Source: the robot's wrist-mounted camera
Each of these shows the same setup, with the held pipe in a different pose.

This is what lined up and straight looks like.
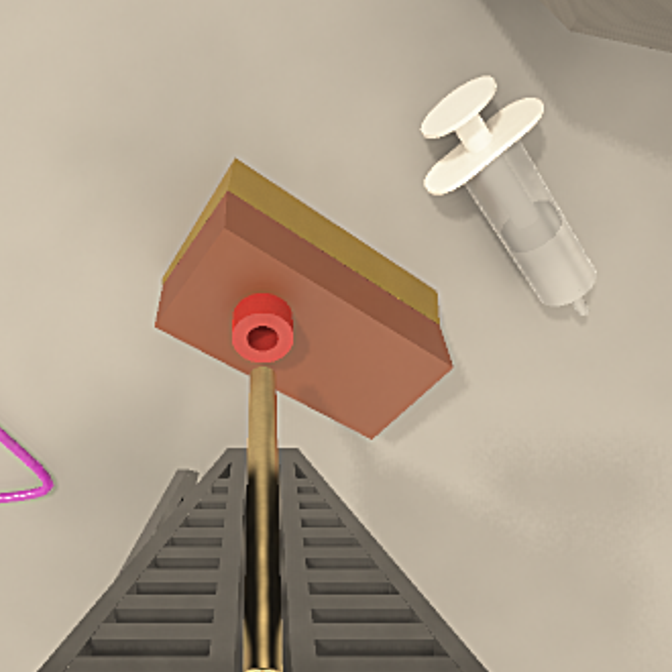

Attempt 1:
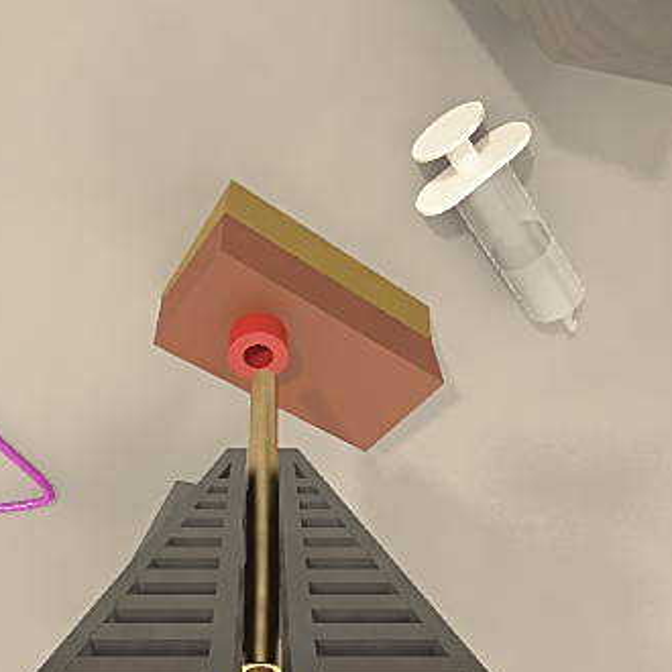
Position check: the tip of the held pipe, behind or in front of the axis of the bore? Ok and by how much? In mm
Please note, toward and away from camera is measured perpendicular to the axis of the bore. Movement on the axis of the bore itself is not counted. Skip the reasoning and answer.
6.5 mm in front
